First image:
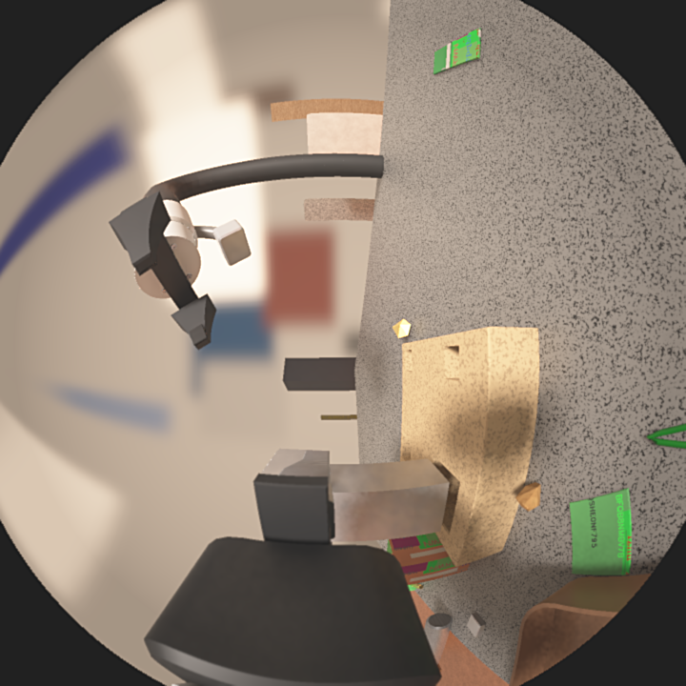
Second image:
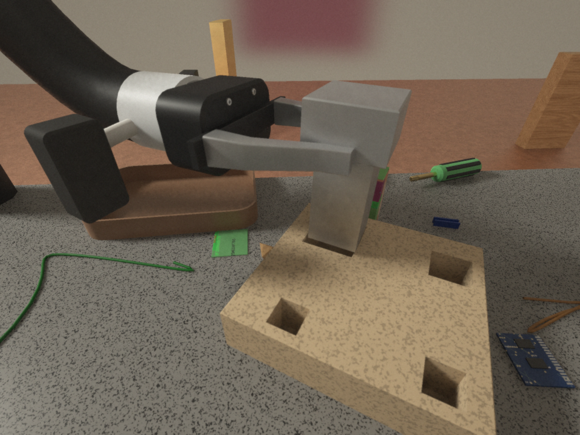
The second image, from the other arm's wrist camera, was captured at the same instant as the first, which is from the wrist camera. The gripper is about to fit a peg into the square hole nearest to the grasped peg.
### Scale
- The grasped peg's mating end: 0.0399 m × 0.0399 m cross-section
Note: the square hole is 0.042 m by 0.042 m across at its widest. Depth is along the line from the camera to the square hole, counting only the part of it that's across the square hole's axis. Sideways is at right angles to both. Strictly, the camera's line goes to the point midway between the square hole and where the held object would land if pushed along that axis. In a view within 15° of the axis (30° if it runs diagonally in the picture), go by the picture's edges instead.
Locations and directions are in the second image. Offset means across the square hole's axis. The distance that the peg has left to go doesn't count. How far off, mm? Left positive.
-2.2 mm

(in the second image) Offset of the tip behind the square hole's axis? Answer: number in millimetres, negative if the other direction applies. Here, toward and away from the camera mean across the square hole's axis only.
-0.7

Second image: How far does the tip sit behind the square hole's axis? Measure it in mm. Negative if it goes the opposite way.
-0.7

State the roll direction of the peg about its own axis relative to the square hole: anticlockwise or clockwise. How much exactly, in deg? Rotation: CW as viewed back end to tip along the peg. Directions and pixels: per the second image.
anticlockwise, 0.9°
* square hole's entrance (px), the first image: (441,494)
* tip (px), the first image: (434,493)
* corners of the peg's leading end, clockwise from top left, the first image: (428,458), (449,482), (440,531), (423,501)
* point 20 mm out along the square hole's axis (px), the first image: (414,499)
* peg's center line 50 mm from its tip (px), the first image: (362,501)
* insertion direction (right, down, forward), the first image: [1.00, -0.01, 0.03]
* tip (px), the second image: (338,230)
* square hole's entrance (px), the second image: (335,234)
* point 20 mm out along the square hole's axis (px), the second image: (337,215)
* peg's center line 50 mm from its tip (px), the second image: (346,179)
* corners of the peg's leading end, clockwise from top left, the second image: (324,212), (366,224), (354,252), (307,237)
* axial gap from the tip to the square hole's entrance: 4.5 mm
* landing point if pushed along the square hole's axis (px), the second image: (337,234)
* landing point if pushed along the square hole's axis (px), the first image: (440,492)

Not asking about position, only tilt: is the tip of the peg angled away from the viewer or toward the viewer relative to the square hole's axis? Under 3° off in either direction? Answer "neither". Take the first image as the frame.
neither
